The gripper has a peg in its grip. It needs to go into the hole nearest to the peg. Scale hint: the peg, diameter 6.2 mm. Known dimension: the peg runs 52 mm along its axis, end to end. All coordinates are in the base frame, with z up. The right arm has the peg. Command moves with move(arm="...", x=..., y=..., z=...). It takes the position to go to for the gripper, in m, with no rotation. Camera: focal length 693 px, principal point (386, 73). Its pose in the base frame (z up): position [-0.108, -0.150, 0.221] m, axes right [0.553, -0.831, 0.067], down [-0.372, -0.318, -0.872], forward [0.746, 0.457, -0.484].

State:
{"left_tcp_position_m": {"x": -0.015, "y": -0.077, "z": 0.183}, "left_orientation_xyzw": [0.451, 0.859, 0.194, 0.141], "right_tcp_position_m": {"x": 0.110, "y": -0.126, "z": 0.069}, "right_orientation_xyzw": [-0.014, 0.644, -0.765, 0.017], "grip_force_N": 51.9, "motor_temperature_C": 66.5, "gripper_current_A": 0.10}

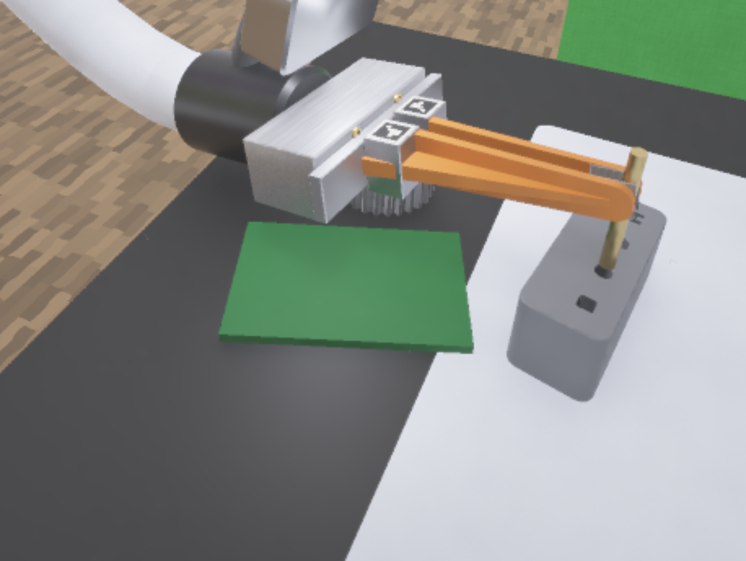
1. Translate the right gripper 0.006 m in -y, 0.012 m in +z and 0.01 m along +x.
move(arm="right", x=0.120, y=-0.132, z=0.081)
